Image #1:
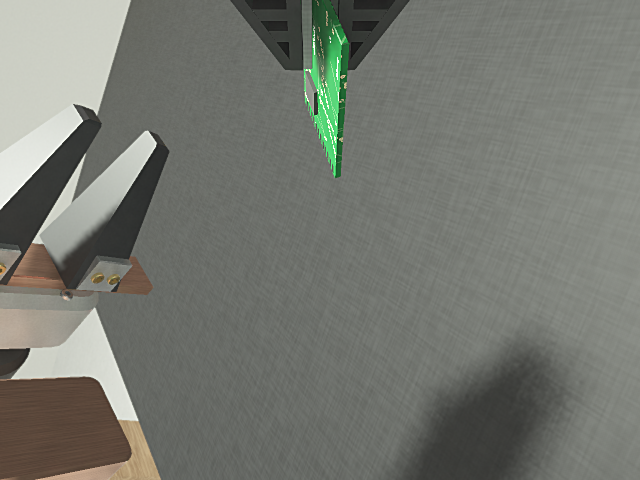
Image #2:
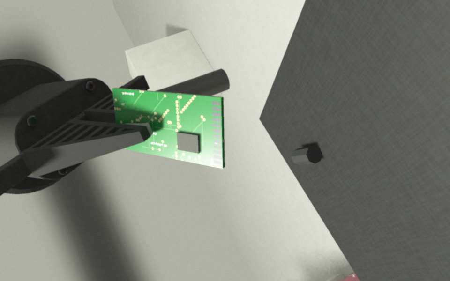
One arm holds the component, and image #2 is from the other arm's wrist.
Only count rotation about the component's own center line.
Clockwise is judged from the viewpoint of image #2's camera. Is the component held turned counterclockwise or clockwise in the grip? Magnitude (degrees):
19° clockwise
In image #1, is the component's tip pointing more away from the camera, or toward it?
Away
